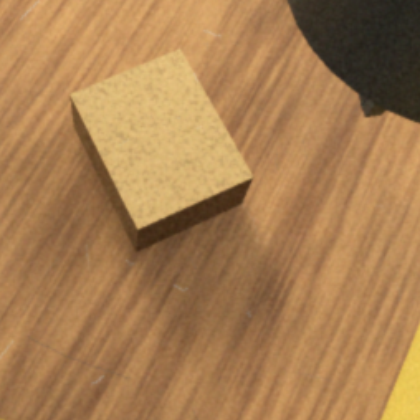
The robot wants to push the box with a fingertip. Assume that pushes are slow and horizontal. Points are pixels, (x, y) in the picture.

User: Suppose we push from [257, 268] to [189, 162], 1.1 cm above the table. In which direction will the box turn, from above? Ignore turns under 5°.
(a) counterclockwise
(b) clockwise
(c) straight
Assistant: a
